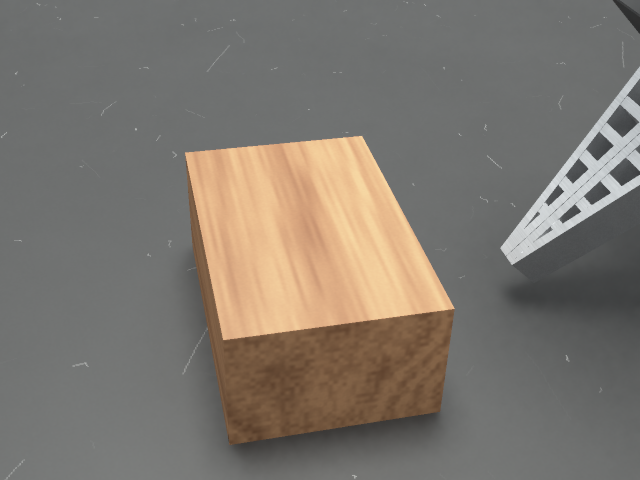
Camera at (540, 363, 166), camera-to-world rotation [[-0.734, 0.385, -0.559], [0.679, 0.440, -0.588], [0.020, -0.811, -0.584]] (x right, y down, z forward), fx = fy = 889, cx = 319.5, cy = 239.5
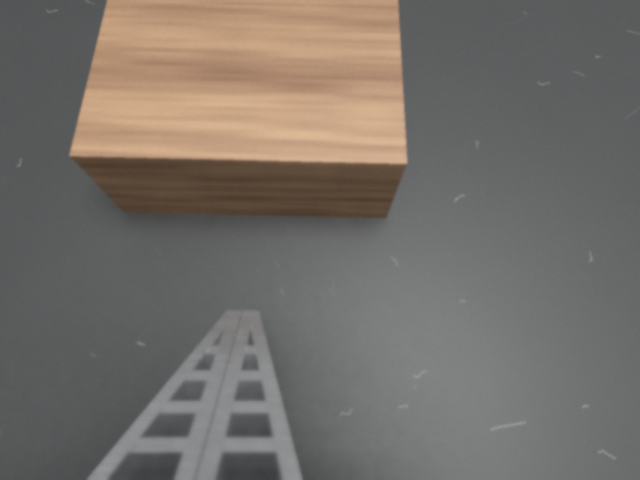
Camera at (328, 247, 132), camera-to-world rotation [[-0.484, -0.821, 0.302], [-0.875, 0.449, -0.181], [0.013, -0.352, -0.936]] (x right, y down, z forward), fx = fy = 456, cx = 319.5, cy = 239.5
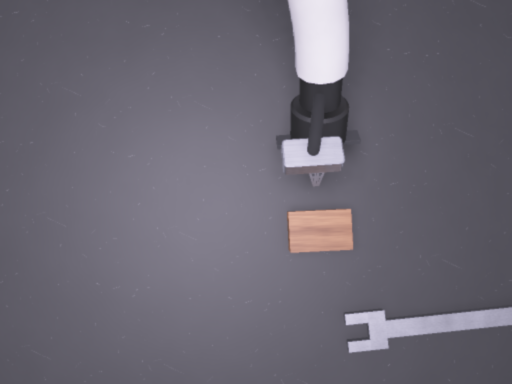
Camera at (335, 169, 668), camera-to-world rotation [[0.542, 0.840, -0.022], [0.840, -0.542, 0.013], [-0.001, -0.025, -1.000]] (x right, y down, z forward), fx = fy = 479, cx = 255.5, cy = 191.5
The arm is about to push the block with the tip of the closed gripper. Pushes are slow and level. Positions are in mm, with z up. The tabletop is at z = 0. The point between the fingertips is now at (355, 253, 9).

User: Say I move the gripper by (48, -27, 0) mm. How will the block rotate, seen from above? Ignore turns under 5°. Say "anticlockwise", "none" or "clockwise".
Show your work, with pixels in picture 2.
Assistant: The push goes from (243, 329) to (255, 151).
In picture 2, it goes mostly up.
The center of mass is at (254, 111). Projected to the push's height, it's at (257, 125).
The push's line passes through the center of mass.
Pushing up, through the center of mass, slides it with almost no turn.
Answer: none

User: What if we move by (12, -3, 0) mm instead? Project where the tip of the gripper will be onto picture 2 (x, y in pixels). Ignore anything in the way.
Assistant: (235, 285)

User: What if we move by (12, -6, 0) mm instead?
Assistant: (245, 280)

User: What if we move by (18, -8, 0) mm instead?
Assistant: (241, 261)

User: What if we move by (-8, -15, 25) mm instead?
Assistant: (306, 306)

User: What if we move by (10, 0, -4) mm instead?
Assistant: (230, 299)
